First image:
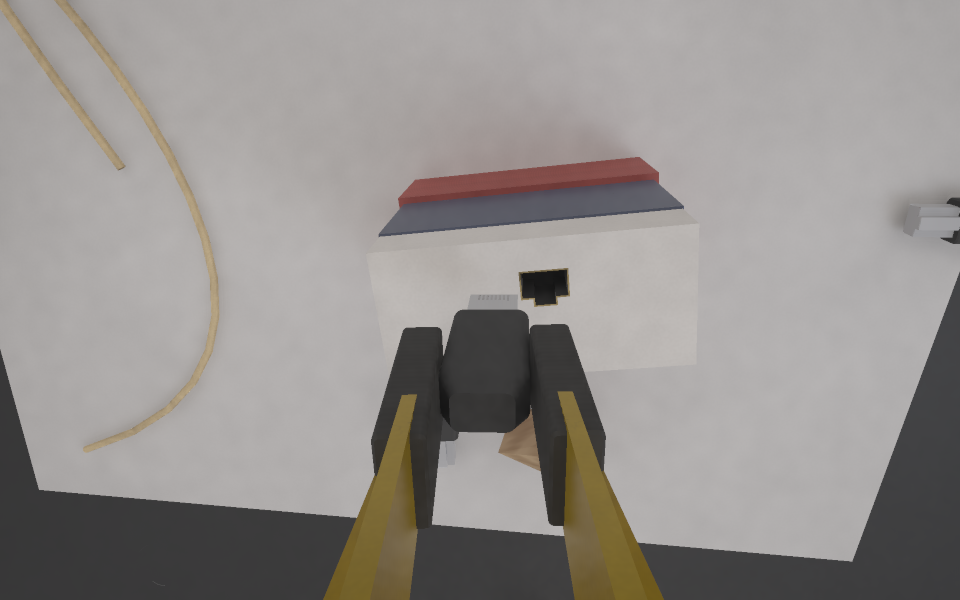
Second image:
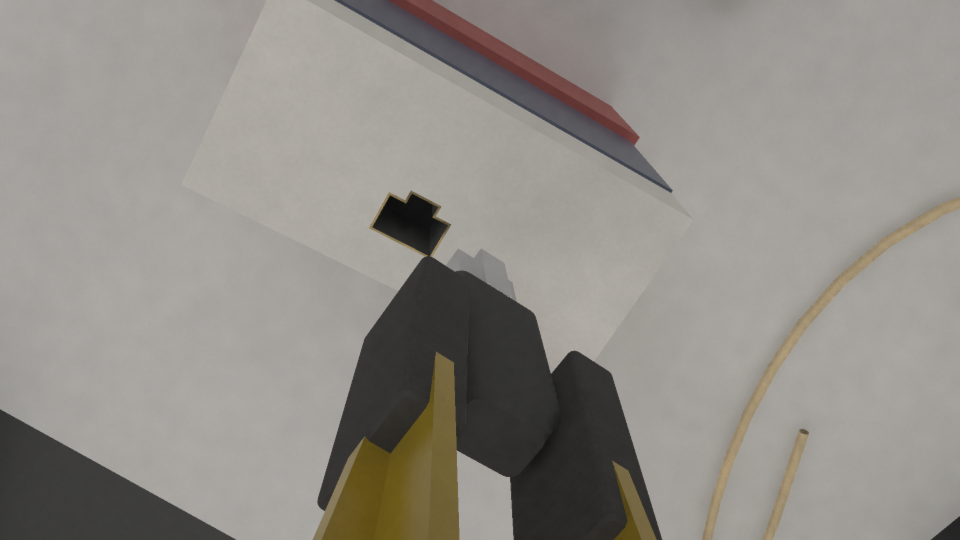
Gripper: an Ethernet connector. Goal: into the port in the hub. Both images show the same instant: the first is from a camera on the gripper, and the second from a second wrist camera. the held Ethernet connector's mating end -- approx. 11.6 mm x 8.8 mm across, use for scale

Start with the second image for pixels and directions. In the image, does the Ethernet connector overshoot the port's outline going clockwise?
Yes.
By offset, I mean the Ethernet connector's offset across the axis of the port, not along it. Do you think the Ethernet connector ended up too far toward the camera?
No
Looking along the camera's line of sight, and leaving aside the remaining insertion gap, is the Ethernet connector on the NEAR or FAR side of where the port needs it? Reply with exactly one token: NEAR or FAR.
FAR
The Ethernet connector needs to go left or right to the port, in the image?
Left
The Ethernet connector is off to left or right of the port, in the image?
Right
